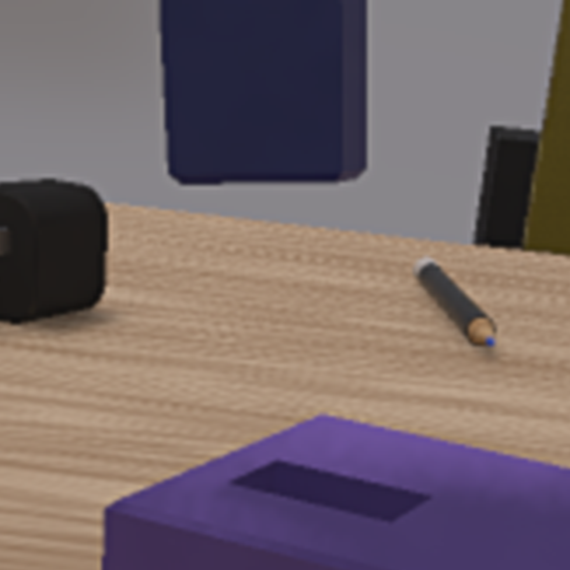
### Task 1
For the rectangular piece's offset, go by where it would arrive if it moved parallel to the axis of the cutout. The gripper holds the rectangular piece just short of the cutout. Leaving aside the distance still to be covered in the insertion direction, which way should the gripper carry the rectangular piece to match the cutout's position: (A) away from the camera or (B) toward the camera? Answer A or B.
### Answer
B

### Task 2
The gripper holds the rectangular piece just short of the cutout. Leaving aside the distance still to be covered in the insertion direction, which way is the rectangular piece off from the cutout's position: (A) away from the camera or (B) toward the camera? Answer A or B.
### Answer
A

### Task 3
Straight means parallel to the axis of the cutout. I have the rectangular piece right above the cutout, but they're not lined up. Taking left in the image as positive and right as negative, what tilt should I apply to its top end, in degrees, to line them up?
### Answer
-6.9°

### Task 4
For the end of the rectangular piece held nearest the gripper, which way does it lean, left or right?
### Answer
left

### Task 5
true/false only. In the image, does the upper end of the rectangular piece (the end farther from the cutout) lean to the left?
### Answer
true

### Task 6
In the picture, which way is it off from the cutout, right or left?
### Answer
left

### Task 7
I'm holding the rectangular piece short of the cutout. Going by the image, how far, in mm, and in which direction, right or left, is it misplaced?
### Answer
8.8 mm, left

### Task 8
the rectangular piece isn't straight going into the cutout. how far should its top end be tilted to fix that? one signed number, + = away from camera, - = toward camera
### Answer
-3.7°

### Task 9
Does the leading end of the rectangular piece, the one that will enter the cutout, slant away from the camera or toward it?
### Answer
toward

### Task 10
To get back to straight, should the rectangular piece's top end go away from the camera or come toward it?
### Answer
Toward
